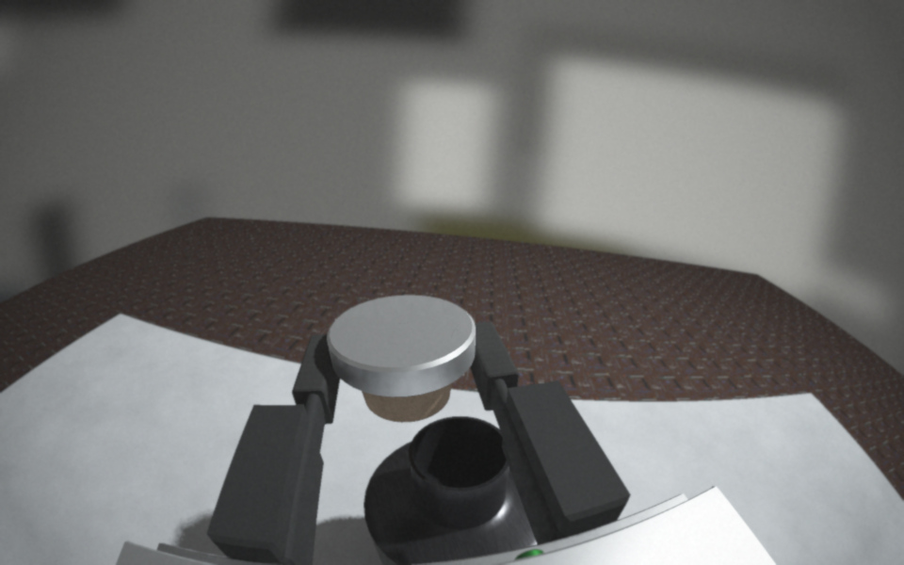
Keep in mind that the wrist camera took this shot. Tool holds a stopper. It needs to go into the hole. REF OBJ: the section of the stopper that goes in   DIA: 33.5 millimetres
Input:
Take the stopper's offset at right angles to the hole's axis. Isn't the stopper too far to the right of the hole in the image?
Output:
No
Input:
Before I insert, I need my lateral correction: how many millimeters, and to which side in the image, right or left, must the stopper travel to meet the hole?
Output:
17.4 mm, right
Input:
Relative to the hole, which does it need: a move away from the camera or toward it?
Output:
toward
